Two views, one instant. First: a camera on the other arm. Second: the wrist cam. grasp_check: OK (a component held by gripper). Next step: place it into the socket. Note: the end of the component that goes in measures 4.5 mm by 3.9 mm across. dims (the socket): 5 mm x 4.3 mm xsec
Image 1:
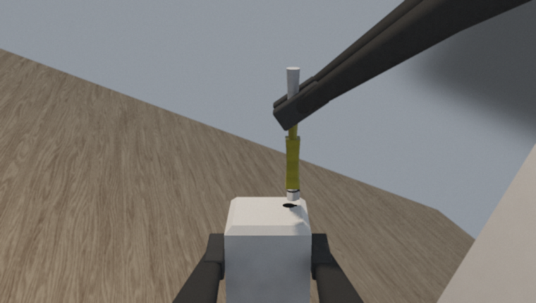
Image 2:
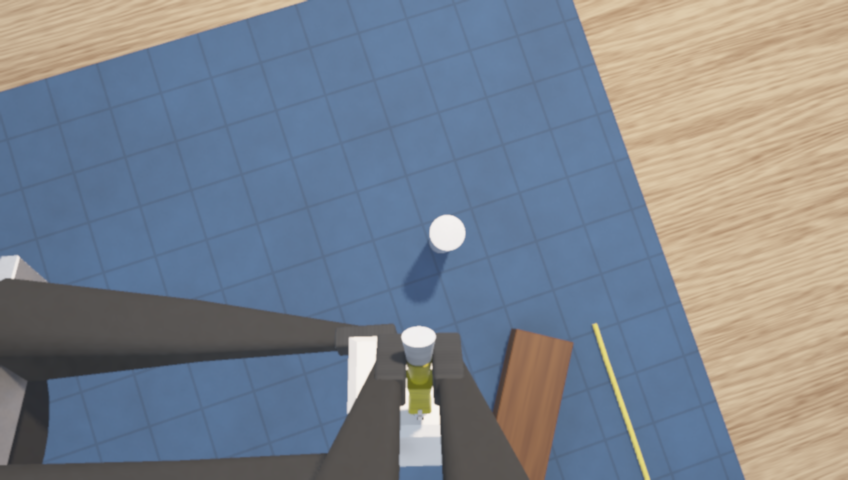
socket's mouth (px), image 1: (288, 205)
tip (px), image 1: (292, 199)
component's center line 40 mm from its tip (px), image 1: (293, 86)
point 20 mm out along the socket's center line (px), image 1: (289, 151)
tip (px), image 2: (420, 410)
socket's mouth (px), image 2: (420, 408)
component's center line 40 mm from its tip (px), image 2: (418, 348)
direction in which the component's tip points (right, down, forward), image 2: [0.00, 0.52, 0.86]
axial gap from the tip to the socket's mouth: 2 mm
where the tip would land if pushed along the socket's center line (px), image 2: (420, 413)
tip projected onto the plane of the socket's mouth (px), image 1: (292, 205)
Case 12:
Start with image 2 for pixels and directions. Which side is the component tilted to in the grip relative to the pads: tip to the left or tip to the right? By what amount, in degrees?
right, 0.1 degrees
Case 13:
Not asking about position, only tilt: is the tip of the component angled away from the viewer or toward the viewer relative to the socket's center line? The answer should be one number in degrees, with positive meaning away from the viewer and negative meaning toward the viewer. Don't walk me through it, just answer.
-0.5
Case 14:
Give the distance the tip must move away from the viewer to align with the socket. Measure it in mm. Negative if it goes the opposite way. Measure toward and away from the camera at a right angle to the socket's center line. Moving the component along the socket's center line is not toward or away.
1
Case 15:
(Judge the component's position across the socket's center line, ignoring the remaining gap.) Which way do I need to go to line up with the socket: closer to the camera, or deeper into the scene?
Deeper into the scene.
